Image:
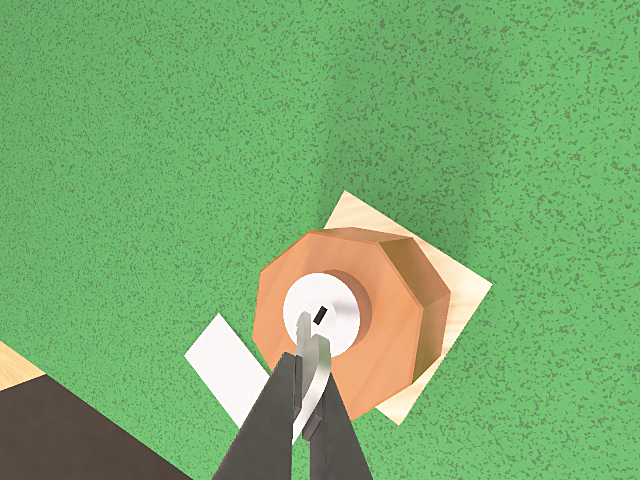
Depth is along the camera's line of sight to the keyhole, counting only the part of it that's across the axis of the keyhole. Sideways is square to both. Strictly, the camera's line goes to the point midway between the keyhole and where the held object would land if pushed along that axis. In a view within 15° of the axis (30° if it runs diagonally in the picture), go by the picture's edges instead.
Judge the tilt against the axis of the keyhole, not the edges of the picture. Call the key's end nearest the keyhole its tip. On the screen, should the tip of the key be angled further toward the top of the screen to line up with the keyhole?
No
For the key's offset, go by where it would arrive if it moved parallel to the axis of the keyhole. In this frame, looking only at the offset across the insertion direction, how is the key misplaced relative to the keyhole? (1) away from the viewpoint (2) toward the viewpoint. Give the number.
1
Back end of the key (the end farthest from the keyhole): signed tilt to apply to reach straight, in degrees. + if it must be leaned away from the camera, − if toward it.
21°
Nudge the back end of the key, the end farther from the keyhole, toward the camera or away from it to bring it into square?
Away from it
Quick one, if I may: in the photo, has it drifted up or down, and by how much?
Up, 1.6 mm
